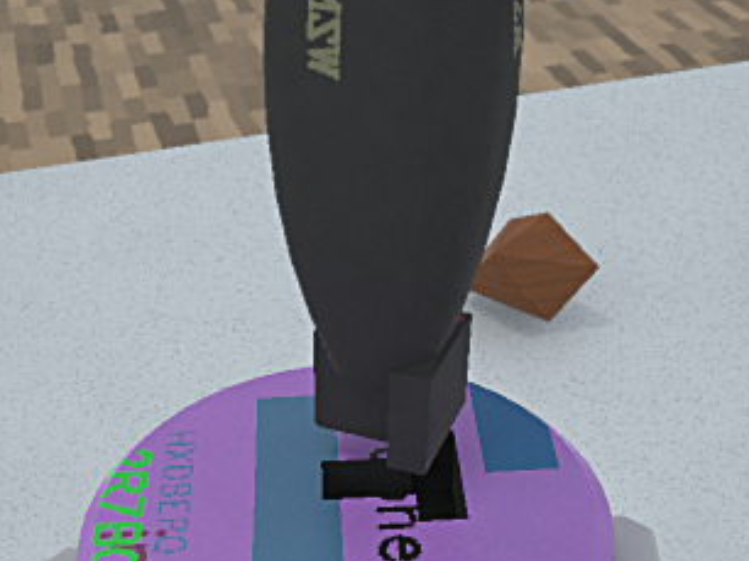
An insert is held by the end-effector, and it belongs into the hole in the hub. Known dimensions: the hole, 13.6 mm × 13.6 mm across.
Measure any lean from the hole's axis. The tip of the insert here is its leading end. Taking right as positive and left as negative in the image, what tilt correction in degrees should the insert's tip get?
3°
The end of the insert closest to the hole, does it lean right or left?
It leans left.
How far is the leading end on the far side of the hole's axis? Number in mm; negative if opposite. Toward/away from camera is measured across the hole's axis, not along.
4.3
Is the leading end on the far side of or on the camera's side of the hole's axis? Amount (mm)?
far side, 4.3 mm
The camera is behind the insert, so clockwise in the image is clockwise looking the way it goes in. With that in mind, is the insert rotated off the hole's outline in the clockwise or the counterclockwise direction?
It's rotated off in the clockwise direction.
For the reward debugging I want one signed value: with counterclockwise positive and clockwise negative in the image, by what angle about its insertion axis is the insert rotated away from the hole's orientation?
-23°
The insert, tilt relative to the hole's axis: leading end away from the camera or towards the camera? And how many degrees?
towards, 3°
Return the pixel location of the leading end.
[384, 426]
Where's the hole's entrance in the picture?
[391, 476]
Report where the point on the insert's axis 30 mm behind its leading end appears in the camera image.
[392, 131]
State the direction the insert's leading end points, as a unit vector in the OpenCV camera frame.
[-0.05, 0.79, 0.61]
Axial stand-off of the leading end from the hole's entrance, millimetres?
2.8 mm
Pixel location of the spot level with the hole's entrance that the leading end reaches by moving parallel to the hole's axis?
[385, 448]
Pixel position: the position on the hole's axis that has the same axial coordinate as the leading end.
[391, 454]
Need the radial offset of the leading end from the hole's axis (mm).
4.3 mm
